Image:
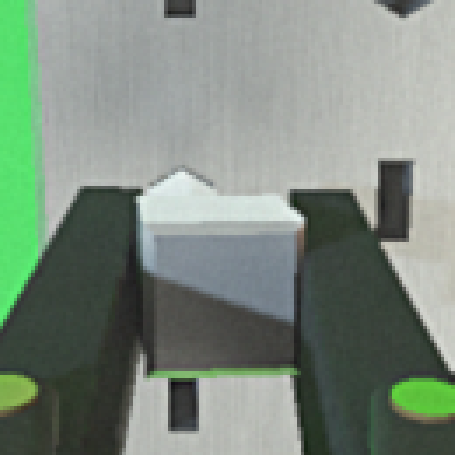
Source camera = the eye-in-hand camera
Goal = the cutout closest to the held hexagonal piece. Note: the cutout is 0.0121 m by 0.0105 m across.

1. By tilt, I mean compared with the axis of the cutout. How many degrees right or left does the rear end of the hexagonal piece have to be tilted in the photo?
3° left.
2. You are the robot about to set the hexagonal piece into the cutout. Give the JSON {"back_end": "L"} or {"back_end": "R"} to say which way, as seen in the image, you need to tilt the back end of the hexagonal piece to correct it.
{"back_end": "L"}
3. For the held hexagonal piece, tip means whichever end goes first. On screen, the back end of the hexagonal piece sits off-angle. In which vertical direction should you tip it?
Down
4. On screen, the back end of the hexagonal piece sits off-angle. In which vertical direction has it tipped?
Up
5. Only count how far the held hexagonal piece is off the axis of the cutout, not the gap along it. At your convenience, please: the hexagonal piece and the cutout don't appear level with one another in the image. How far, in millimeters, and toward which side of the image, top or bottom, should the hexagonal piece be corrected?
Toward the bottom, 6 mm
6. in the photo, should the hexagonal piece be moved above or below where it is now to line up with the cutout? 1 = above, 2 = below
2
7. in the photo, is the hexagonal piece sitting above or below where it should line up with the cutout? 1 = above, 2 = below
1
